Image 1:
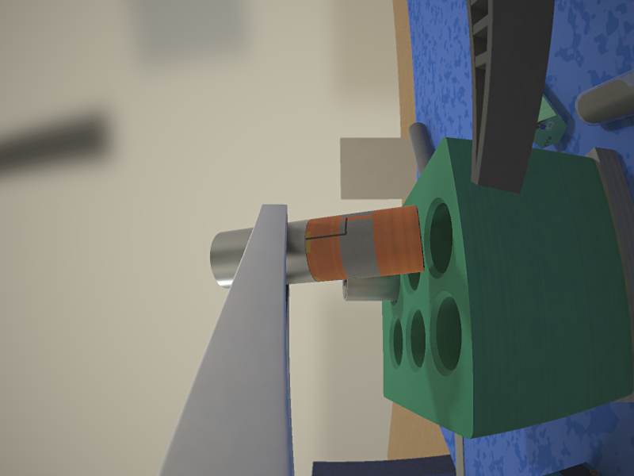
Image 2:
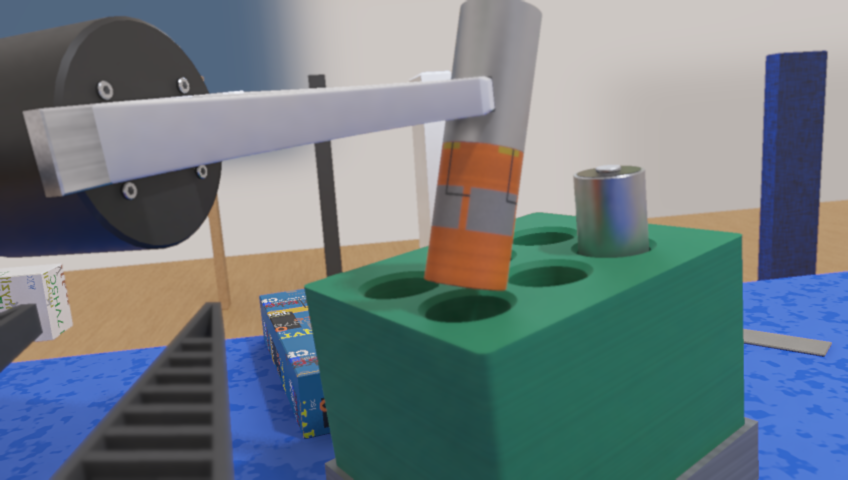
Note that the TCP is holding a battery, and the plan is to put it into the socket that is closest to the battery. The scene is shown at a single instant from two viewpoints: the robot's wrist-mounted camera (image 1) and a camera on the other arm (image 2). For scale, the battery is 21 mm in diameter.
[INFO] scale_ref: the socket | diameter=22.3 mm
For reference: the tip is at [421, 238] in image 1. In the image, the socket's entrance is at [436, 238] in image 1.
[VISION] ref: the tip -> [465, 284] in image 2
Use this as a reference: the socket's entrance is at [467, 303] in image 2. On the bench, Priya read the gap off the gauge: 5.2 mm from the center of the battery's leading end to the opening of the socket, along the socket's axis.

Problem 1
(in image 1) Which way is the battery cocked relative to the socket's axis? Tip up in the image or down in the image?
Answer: Up
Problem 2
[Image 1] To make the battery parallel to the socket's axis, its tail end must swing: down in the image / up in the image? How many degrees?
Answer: Up, 8°
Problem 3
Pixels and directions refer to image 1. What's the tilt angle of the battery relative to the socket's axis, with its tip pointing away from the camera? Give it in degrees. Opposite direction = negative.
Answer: -18
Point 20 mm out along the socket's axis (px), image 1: [375, 237]
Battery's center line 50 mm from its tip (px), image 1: [273, 255]
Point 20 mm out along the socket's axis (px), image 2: [458, 228]
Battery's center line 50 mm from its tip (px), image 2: [490, 89]
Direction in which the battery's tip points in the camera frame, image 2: [-0.13, 0.99, 0.01]
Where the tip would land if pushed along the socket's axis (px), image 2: [467, 303]
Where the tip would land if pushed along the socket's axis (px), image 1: [436, 238]
